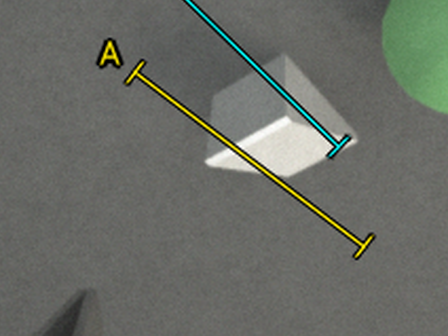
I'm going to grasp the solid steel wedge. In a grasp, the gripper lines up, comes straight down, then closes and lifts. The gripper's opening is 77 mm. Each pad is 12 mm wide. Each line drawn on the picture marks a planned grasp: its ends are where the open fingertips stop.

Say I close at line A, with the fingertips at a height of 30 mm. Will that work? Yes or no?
No
